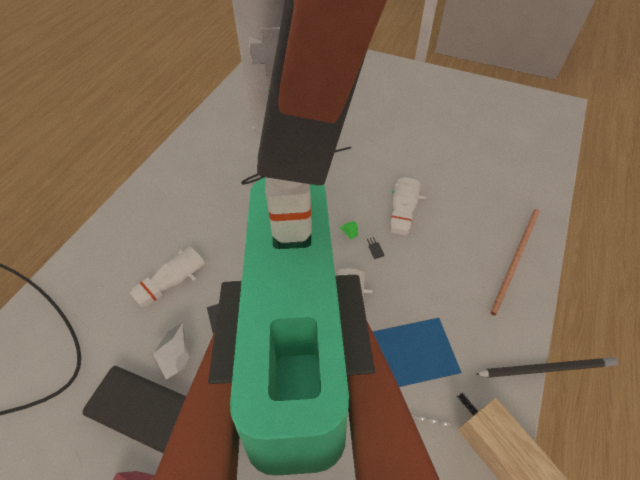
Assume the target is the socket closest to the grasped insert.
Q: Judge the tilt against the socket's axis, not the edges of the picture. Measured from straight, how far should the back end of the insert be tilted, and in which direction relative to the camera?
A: 4.9°, away from the camera
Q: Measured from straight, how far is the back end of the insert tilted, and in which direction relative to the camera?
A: 4.9°, toward the camera
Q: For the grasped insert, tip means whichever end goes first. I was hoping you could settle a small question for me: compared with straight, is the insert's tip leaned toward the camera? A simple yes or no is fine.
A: No
